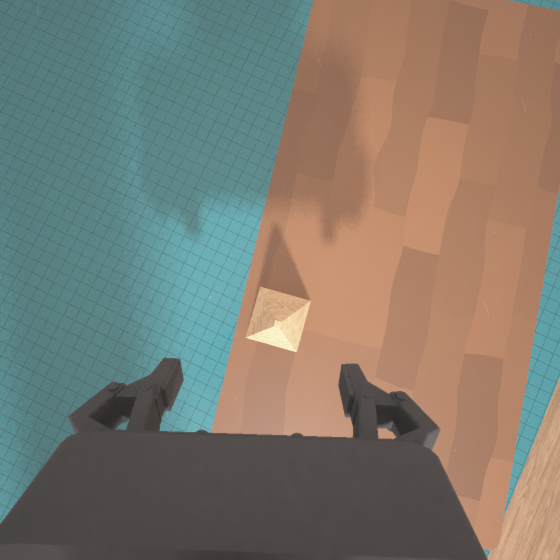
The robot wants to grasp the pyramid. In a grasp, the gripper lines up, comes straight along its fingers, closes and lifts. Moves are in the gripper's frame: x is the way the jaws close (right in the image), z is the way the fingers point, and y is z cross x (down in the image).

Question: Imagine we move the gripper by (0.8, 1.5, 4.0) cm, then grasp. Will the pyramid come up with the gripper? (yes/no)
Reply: no
